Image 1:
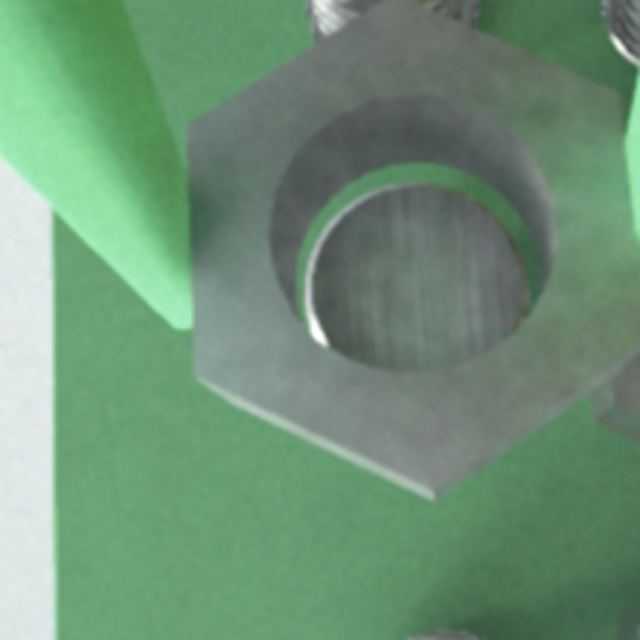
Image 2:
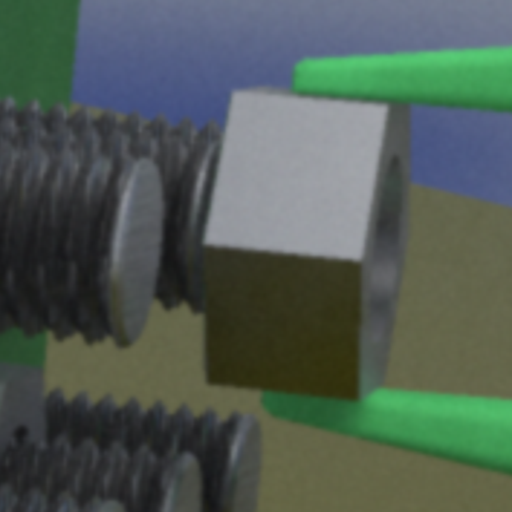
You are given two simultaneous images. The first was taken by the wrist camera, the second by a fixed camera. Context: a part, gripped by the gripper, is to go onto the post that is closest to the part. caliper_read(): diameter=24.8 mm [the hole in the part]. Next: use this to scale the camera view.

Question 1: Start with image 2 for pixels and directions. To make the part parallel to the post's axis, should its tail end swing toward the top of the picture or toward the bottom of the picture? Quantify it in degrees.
down, 0.7°
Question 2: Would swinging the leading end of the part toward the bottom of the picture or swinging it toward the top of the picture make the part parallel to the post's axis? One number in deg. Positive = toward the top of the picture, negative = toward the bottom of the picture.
0.7
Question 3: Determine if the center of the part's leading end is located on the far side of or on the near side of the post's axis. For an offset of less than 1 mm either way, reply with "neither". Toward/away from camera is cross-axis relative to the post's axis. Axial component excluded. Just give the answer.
neither
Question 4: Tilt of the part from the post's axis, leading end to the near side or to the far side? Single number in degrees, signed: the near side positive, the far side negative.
-0.1
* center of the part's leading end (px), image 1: (418, 279)
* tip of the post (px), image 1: (416, 287)
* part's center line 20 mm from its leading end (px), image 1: (413, 231)
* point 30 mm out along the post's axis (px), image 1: (411, 210)
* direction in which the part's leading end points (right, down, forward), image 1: [-0.01, 0.25, 0.97]
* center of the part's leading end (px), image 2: (232, 232)
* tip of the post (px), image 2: (215, 228)
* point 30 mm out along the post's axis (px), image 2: (441, 254)
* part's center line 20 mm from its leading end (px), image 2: (383, 247)
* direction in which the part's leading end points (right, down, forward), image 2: [-0.96, -0.10, 0.25]
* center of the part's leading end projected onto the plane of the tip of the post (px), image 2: (215, 230)
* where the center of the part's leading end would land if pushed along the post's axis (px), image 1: (418, 284)
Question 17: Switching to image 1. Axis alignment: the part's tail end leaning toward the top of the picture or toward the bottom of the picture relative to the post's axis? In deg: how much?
down, 0.1°
